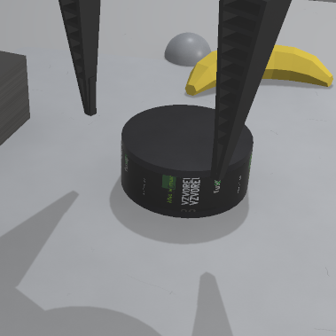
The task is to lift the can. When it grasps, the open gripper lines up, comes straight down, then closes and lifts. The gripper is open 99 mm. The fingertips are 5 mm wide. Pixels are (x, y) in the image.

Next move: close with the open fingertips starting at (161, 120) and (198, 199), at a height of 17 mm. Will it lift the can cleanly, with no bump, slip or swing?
Yes.
